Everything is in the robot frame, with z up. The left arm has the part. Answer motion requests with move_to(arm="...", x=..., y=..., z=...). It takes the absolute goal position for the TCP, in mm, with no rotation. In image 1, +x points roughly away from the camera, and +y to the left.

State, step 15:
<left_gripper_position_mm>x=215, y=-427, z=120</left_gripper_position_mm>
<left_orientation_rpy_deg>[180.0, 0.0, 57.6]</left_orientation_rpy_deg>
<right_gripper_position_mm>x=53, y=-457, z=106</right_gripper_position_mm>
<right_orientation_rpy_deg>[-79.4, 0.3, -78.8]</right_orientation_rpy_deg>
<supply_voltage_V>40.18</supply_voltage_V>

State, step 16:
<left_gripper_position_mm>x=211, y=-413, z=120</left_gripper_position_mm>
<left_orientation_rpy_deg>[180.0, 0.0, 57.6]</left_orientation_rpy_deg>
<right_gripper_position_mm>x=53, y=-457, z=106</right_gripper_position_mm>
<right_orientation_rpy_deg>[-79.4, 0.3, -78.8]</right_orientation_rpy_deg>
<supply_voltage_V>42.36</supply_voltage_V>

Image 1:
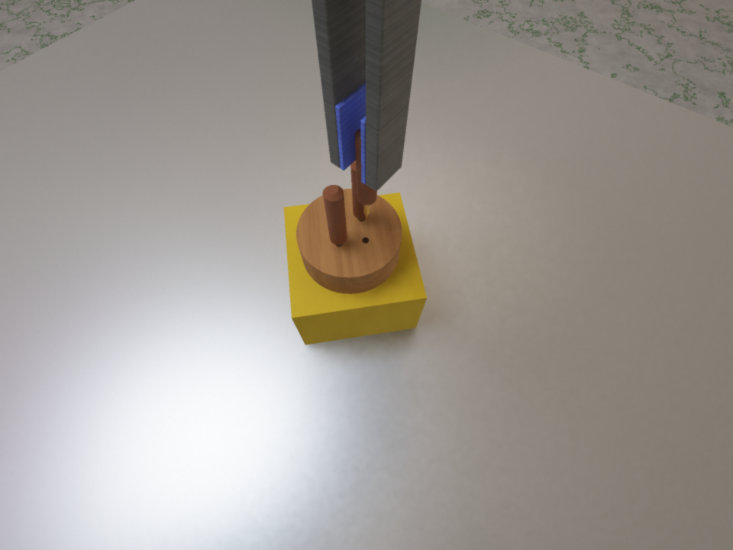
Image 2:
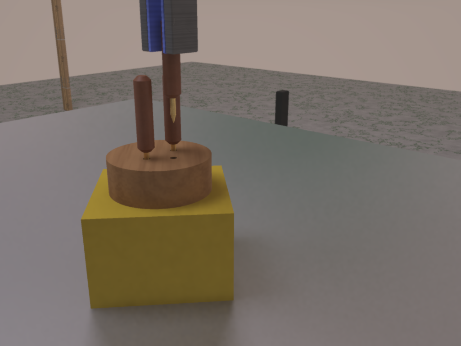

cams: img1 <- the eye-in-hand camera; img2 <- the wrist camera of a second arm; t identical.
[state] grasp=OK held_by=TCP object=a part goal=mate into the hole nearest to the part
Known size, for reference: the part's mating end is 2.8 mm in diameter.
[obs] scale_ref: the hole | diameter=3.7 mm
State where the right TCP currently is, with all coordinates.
x=53, y=-457, z=106
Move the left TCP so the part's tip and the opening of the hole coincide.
move_to(arm="left", x=210, y=-413, z=102)
